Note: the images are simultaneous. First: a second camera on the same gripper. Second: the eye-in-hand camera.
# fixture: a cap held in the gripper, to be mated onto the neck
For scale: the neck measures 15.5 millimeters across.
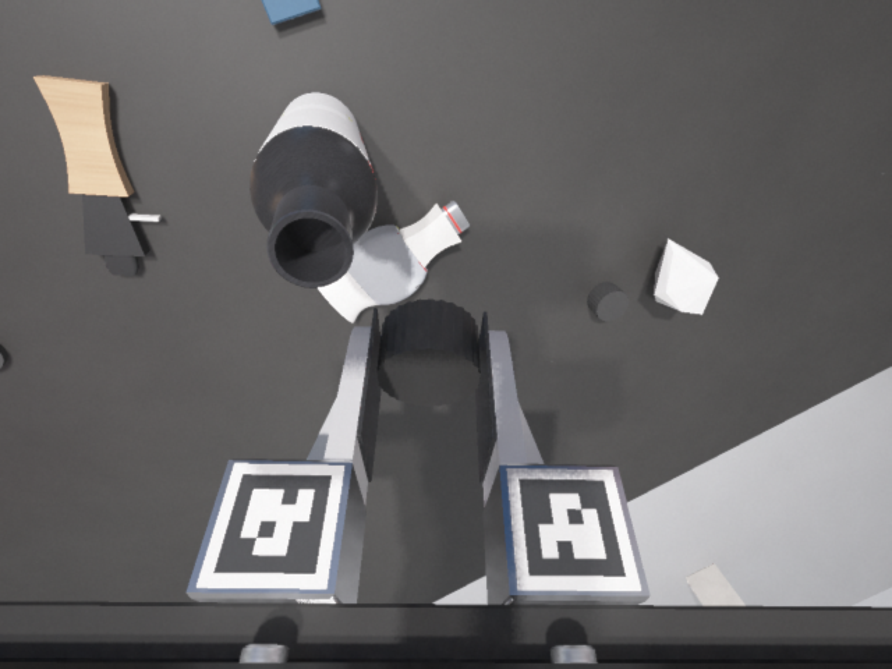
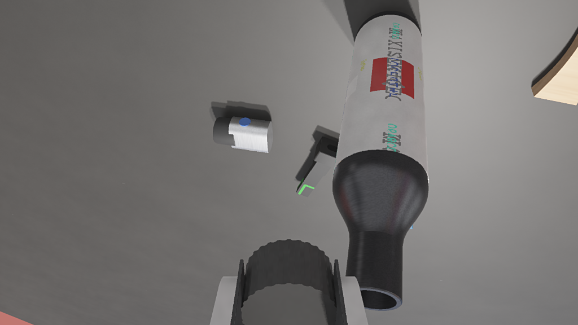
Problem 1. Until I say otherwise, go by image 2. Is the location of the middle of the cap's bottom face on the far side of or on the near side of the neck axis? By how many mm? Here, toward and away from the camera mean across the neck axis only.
near side, 18 mm
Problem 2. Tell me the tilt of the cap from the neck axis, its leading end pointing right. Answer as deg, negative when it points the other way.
-12
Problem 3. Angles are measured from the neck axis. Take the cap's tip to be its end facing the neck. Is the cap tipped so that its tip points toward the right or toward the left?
Its tip points toward the left.
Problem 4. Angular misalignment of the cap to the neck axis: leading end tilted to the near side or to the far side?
far side
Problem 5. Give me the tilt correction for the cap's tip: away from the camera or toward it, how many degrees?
Toward the camera, 18°
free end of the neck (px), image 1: (311, 251)
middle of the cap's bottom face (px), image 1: (430, 331)
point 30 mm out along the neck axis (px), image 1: (303, 340)
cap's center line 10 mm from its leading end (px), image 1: (428, 371)
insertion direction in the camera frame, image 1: [-0.22, -0.54, 0.81]
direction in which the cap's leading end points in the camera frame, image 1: [0.00, -0.78, 0.63]
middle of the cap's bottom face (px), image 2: (289, 270)
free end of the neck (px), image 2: (372, 300)
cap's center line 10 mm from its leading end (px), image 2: (289, 307)
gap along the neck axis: 4 mm
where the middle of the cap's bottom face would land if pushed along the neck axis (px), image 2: (292, 256)
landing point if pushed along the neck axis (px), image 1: (426, 322)
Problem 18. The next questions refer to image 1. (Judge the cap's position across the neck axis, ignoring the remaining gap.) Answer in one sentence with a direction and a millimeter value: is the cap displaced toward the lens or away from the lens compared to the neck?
It is displaced 20 mm away from the lens.
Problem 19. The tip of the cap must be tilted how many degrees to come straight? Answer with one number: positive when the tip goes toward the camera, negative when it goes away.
-17°
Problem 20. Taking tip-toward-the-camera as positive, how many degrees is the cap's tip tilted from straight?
17 degrees
